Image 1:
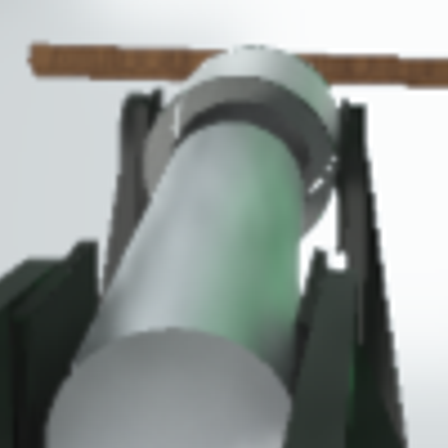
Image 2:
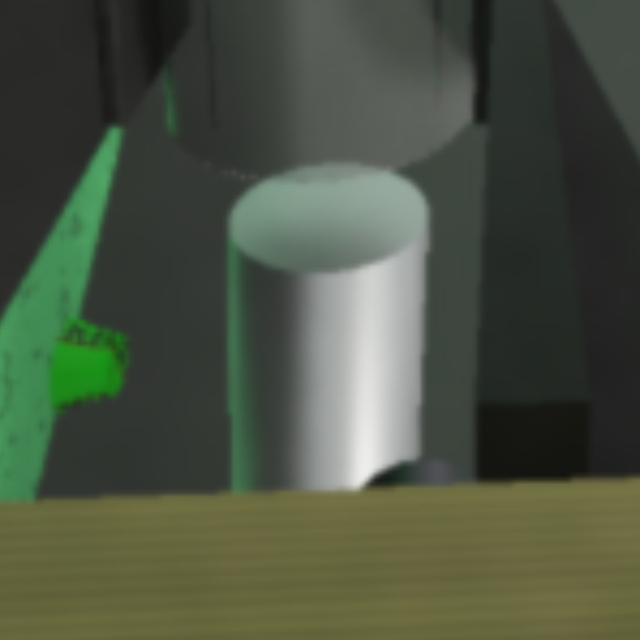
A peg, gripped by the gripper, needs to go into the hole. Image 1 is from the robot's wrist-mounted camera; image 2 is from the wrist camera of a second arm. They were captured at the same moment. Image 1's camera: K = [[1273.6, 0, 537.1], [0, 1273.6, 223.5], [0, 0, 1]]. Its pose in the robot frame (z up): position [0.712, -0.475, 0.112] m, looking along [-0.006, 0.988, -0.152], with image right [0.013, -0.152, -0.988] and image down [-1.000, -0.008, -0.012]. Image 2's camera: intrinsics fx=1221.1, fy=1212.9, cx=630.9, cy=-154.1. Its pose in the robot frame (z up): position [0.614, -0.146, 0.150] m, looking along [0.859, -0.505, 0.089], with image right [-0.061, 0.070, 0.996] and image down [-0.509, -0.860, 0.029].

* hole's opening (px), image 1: [241, 169]
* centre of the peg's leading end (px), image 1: [233, 188]
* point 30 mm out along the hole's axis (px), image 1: [224, 211]
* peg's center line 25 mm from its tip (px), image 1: [224, 227]
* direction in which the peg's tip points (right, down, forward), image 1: [-0.17, -0.26, 0.95]
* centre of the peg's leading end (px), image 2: [330, 214]
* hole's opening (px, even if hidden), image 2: [327, 103]
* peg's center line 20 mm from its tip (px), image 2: [328, 359]
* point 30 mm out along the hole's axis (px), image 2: [333, 327]
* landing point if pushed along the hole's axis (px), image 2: [327, 103]
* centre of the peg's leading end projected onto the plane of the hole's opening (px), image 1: [241, 170]
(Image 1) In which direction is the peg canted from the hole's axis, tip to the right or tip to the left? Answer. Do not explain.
left
